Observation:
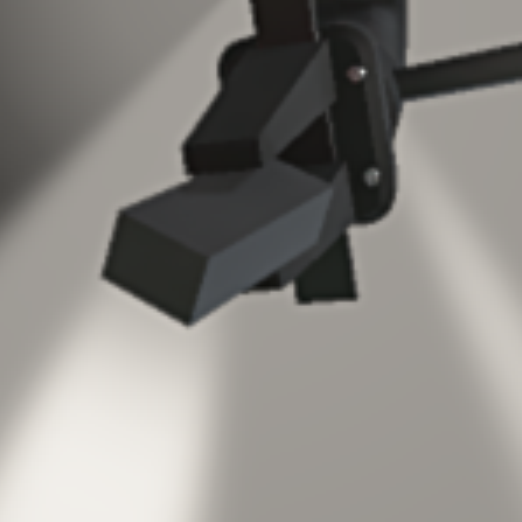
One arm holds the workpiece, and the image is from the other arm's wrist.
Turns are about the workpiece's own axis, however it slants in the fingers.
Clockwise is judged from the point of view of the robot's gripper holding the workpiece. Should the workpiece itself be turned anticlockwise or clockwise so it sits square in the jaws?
clockwise
